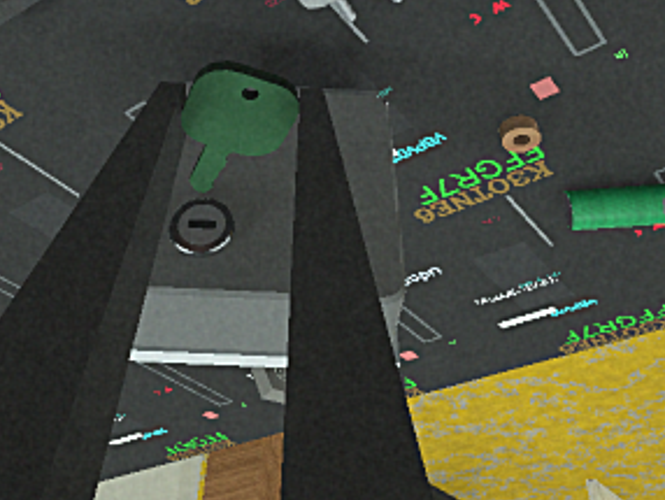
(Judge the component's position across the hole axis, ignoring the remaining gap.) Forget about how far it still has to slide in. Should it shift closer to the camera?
No

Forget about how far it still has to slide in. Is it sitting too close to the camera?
Yes

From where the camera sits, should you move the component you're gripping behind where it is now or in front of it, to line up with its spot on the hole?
Behind

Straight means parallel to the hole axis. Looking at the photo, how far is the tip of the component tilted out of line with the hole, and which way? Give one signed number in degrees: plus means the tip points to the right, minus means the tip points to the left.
-20°

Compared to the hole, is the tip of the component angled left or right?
Left.
